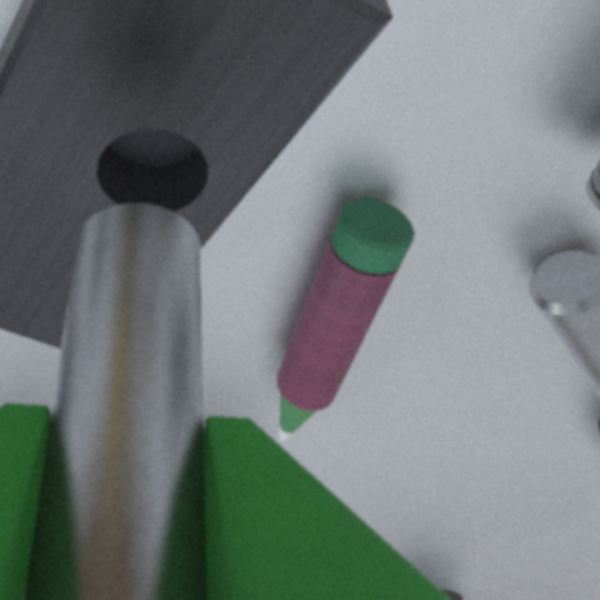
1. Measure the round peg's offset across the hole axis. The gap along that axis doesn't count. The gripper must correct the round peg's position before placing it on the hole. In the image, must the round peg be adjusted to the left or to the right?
To the right
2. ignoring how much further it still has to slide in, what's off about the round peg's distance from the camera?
it's too close
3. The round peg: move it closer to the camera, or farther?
Farther
